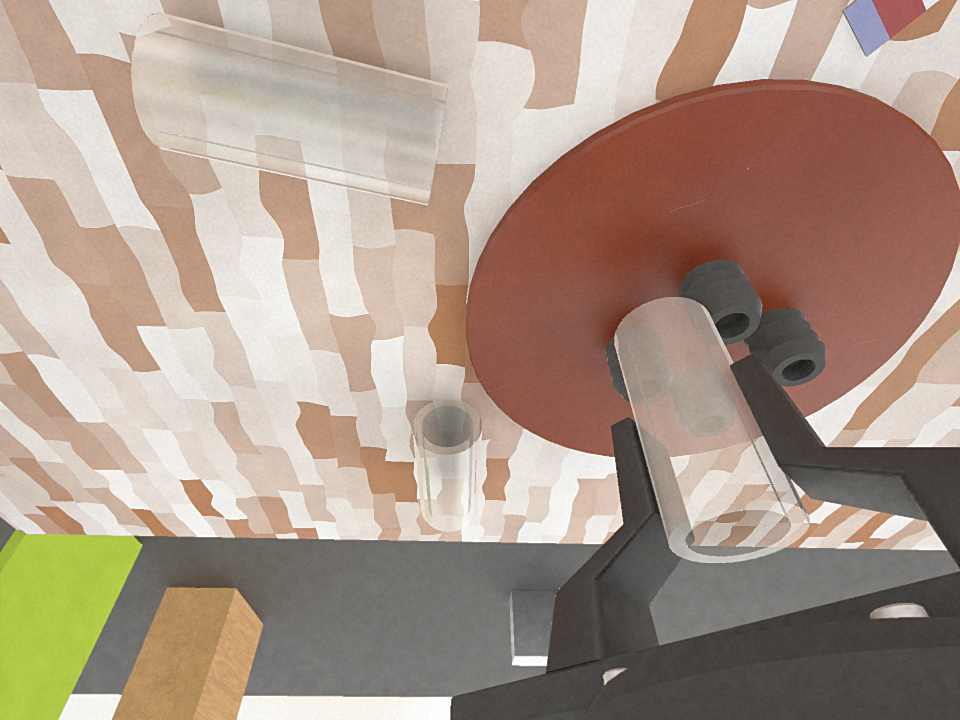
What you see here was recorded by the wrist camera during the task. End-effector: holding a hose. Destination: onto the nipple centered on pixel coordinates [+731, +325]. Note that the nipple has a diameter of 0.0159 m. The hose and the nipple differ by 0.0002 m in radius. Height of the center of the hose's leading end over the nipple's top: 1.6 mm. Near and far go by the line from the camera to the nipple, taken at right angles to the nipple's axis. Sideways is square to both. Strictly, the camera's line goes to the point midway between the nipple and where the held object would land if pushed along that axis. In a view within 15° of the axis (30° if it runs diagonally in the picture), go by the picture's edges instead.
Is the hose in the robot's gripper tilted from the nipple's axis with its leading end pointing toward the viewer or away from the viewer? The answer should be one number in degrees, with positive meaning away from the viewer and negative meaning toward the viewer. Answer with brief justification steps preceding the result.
If it were straight, the hose would be seen about 46° from end-on
It's seen about 46° from end-on
Its rear end leans 46 - 46 = 0°
Answer: 0
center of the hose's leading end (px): [661, 333]
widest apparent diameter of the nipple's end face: 59 px
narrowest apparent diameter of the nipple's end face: 36 px
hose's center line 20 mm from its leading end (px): [686, 398]
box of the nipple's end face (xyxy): [704, 305, 760, 345]
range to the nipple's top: 13.3 cm
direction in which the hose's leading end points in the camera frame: [0.00, -0.71, 0.71]
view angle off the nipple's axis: 48°
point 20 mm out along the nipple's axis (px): [765, 390]
